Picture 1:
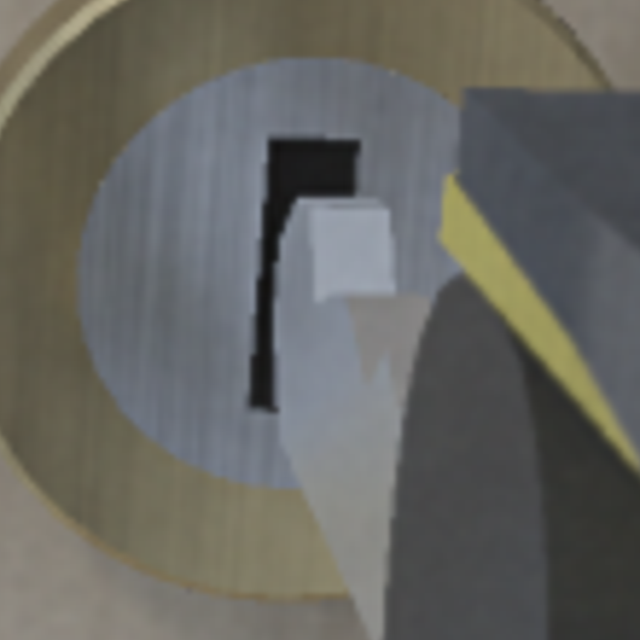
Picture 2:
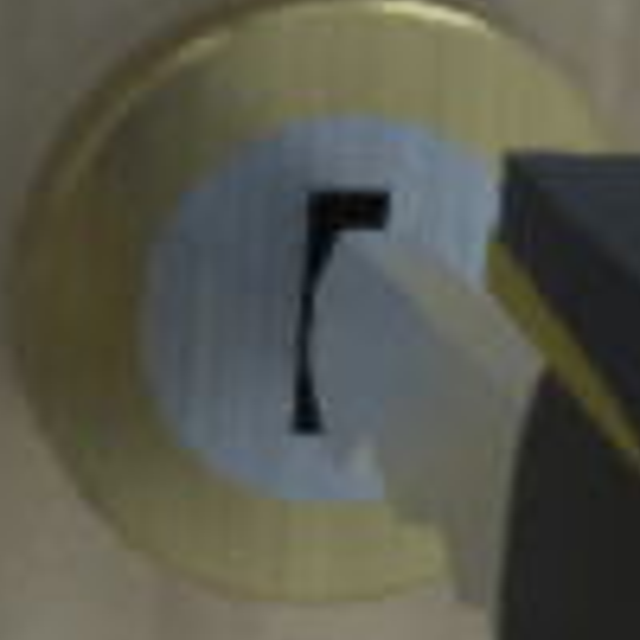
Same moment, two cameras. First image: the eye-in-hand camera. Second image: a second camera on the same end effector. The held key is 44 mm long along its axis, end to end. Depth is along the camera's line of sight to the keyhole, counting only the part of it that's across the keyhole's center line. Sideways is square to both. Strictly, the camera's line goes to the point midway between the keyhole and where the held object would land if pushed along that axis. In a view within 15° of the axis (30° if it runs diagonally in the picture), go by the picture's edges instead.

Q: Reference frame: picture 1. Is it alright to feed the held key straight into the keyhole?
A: Yes. It's lined up and straight, so slide it straight in.
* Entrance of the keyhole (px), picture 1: [303, 276]
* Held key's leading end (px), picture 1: [314, 282]
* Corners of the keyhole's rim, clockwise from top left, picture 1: [267, 136], [360, 138], [337, 413], [247, 410]
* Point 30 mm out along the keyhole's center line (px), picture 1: [476, 597]
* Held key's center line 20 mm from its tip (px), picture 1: [423, 483]
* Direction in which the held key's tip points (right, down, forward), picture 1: [0.05, -0.29, 0.96]
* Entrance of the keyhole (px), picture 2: [340, 312]
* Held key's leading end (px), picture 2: [345, 325]
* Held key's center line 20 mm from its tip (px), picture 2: [511, 507]
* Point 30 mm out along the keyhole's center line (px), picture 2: [608, 600]
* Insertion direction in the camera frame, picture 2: [-0.06, -0.29, 0.95]
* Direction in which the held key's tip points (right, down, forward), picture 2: [-0.06, -0.29, 0.95]
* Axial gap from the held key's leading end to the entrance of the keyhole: 1.3 mm
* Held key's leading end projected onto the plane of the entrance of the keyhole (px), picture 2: [336, 316]
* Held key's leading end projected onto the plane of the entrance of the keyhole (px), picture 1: [308, 271]
